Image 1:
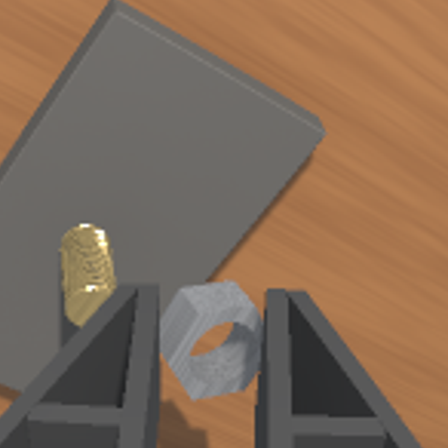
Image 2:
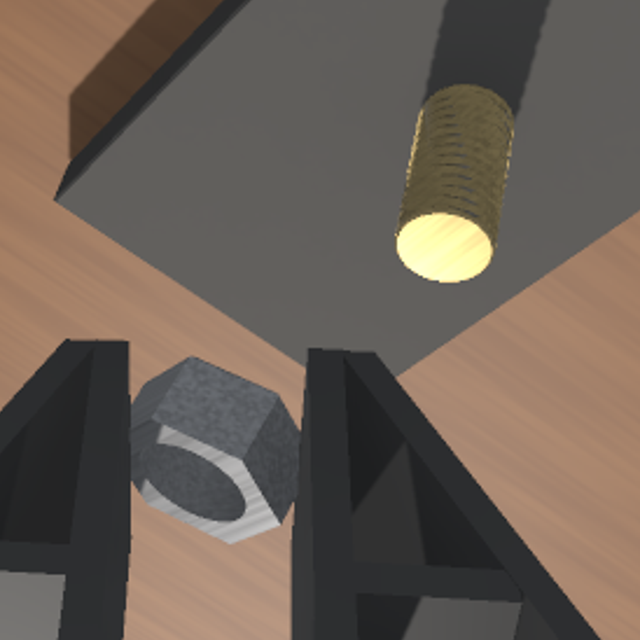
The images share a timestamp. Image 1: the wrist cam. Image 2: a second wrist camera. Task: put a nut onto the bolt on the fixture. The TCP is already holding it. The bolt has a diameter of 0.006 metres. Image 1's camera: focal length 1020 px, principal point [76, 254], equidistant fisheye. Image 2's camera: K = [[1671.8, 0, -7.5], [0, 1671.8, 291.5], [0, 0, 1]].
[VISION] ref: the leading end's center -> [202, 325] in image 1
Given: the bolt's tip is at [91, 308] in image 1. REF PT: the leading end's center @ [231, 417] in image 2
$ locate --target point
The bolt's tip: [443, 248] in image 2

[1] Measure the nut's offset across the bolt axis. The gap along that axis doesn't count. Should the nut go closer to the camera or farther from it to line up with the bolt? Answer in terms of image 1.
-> Farther
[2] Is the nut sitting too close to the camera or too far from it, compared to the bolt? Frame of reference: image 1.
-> Too close
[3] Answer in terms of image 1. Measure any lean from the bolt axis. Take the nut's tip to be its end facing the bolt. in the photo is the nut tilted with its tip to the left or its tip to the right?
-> left
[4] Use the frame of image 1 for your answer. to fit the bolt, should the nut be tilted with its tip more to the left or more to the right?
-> right
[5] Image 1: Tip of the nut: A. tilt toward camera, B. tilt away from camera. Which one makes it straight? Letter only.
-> A
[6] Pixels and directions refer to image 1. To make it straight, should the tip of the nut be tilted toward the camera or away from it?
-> The tip should be tilted 5° toward the camera.
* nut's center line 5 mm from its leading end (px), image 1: [222, 353]
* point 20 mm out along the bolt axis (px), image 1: [105, 442]
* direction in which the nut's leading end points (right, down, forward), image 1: [-0.28, -0.45, 0.84]
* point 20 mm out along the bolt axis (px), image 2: [396, 512]
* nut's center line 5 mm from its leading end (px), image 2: [192, 482]
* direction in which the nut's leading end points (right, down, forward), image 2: [0.51, -0.71, 0.49]
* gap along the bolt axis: 11.0 mm
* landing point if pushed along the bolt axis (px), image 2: [266, 288]
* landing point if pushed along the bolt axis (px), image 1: [186, 259]
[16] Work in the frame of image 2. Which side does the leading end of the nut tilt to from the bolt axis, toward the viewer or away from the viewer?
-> toward
